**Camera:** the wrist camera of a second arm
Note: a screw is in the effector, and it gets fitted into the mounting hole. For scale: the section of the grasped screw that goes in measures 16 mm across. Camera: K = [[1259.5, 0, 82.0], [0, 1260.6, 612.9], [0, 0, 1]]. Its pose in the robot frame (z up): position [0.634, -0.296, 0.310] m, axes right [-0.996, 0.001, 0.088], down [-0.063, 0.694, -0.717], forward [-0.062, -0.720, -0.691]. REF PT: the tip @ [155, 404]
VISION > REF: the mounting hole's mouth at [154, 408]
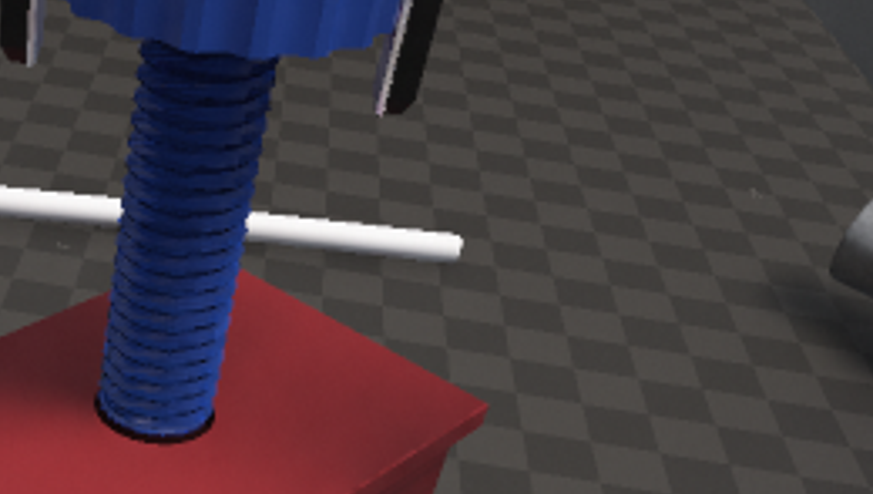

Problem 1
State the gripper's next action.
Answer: It's lined up and straight, so guide it straight in.

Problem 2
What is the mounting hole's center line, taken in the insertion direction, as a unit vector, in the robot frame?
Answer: [0.00, 0.00, -1.00]

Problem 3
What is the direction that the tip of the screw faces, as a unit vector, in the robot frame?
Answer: [0.00, 0.00, -1.00]

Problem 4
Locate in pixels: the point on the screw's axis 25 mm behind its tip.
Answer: [181, 235]

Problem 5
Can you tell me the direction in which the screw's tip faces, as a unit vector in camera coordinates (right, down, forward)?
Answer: [-0.09, 0.72, 0.69]

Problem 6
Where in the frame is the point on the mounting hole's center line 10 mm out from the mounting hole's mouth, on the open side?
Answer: [164, 344]

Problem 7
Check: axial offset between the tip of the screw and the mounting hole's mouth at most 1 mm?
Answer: yes

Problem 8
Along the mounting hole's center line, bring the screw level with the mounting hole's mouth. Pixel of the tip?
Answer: [154, 407]

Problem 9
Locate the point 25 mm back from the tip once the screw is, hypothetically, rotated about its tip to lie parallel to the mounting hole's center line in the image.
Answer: [181, 235]

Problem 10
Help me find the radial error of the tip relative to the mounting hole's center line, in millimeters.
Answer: 0.2

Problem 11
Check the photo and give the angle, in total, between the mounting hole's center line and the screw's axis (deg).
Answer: 0.0
